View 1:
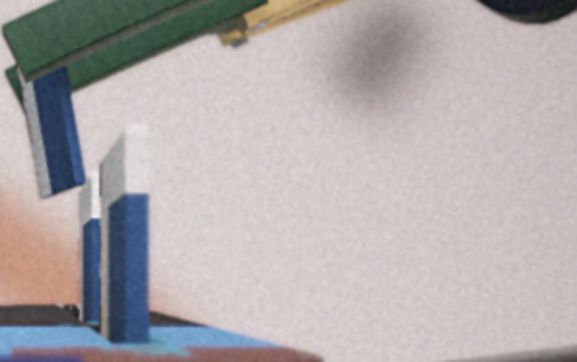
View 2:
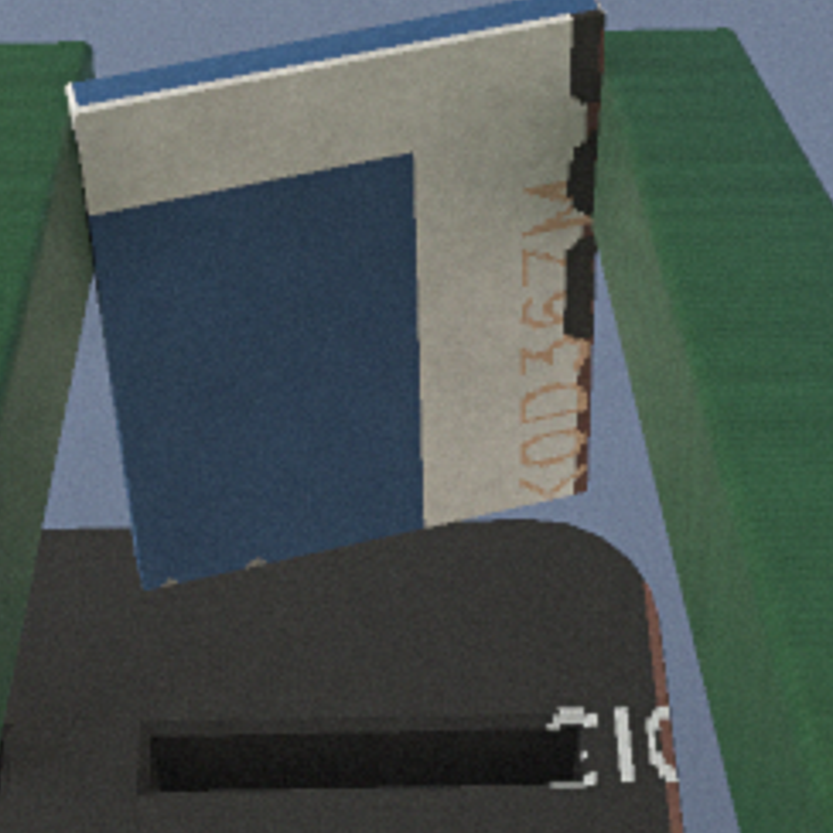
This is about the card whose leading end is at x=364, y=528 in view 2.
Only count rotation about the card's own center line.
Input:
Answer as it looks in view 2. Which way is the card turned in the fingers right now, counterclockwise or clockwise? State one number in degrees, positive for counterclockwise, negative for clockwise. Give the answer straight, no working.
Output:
13.6
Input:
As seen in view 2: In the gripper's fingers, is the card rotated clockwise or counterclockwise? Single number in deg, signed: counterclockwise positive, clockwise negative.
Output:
13.6
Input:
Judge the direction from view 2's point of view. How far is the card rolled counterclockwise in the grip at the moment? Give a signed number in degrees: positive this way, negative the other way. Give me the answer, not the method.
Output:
13.6
